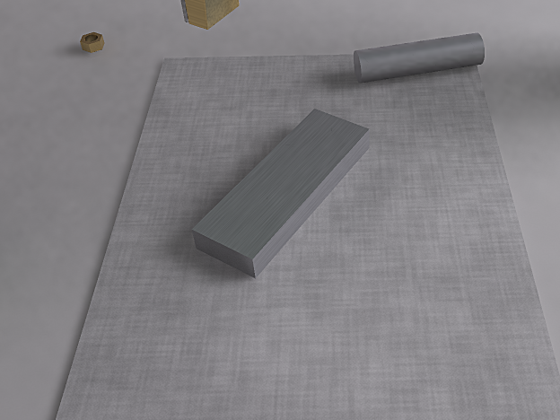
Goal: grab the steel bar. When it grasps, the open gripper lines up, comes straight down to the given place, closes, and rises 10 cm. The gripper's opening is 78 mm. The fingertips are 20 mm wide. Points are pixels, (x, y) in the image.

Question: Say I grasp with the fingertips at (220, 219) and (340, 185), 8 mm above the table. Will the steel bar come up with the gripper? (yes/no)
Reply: no
